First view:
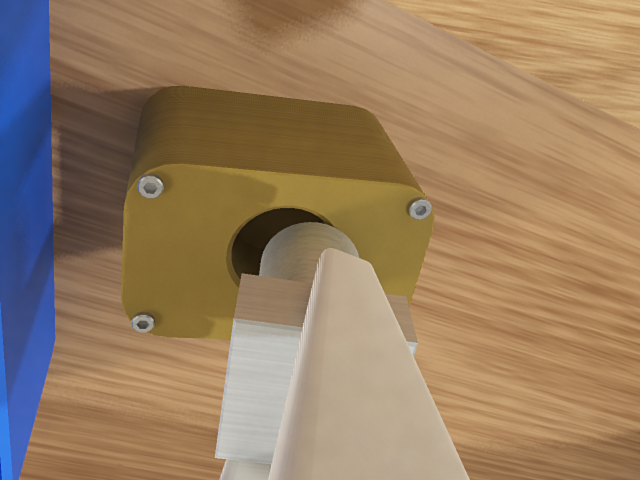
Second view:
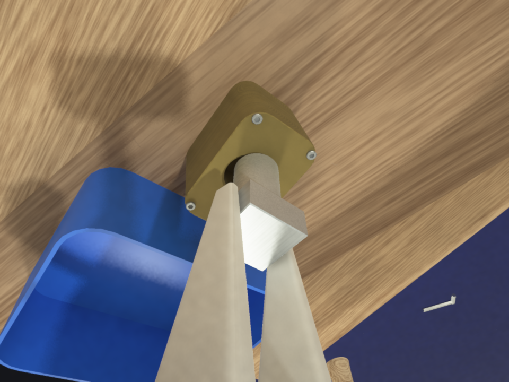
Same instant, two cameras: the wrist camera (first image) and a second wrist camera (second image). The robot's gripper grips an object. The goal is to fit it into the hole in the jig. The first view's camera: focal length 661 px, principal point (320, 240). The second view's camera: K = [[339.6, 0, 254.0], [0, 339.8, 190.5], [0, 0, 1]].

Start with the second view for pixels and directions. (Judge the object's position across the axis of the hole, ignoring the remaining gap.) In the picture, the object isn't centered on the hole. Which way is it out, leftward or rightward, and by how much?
Rightward, 5 mm
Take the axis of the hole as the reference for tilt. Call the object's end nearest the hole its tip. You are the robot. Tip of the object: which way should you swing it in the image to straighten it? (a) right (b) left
b
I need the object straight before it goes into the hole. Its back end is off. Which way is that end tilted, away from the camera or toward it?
Away from the camera.
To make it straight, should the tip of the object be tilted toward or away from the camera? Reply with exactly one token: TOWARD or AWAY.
AWAY
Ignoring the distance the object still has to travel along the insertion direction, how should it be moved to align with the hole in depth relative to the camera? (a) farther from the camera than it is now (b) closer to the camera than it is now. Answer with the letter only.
a
